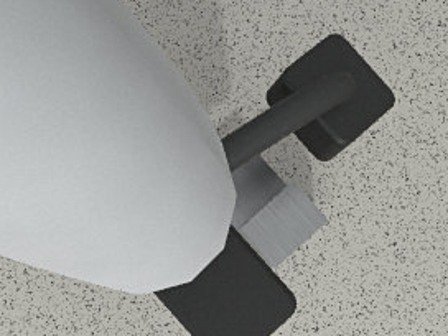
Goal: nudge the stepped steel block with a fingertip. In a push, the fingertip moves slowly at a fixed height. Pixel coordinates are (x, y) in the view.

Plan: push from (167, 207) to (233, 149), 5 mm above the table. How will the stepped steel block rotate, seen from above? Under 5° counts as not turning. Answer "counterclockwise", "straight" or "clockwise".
clockwise
